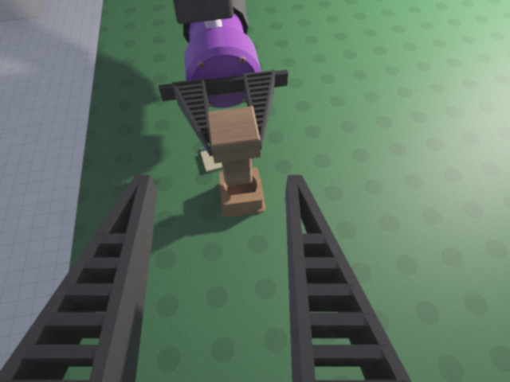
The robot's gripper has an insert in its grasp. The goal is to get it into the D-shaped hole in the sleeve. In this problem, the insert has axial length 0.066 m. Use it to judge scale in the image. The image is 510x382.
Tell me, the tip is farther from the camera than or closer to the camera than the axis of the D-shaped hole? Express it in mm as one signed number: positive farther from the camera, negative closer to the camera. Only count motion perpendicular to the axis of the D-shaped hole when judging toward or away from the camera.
0
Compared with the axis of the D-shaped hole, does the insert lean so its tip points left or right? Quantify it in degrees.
0°
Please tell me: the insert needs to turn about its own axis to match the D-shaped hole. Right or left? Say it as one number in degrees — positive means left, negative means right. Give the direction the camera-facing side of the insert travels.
1
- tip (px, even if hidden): (238, 178)
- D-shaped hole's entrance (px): (240, 185)
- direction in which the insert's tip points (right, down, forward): [0.02, 0.55, 0.83]
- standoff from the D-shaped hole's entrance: 10 mm
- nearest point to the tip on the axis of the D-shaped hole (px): (240, 179)
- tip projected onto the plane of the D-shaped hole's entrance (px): (238, 185)
